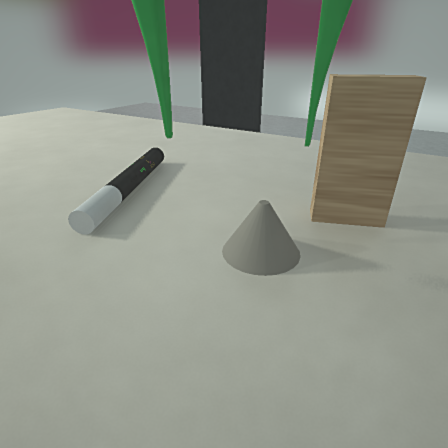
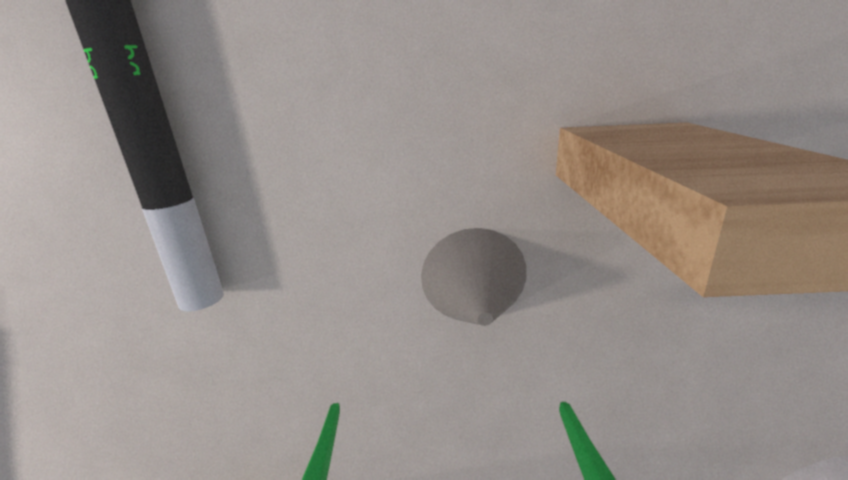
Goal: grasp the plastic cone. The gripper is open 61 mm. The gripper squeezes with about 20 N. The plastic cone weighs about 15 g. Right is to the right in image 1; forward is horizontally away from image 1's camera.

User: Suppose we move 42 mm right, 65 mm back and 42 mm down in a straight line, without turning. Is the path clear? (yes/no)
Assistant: yes
